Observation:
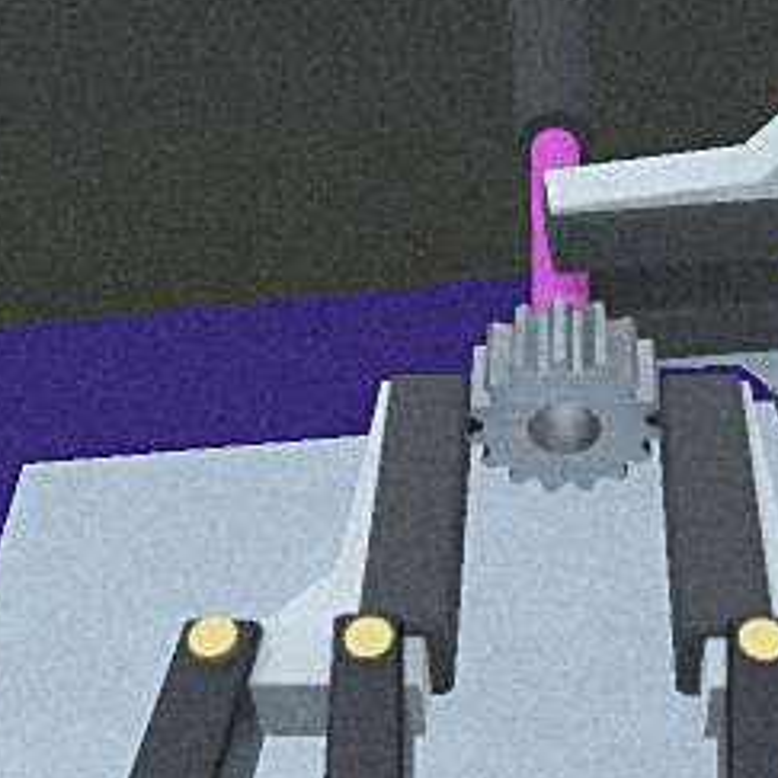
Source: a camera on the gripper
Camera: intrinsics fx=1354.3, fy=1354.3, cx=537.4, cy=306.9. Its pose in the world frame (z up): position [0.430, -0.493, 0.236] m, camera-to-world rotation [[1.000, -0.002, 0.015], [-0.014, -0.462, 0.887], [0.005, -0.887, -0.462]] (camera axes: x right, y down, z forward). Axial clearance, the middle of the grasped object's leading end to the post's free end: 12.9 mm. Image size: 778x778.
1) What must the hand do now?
Tilt the grasped object's rear end 4 degrees nearer to the camera, pivoting on its leading end. Move the grasped object 2.5 mm further from the camera. Then guide it straight on.
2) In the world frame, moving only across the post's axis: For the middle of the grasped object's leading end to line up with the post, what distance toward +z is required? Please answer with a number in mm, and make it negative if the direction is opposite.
-2.5
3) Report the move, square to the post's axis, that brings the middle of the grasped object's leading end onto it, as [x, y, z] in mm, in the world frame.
[0.1, 0.5, -2.5]
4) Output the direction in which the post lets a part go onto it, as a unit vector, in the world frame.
[0.00, 0.98, 0.18]
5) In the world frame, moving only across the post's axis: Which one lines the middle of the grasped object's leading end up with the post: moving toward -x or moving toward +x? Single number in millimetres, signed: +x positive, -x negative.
0.1
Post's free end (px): (562, 319)
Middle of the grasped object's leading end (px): (564, 367)
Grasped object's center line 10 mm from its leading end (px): (564, 426)
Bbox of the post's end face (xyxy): [541, 303, 582, 335]
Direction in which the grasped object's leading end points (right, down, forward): [0.02, -0.67, 0.75]
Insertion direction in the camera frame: [-0.01, -0.61, 0.79]
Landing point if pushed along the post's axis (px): (561, 304)
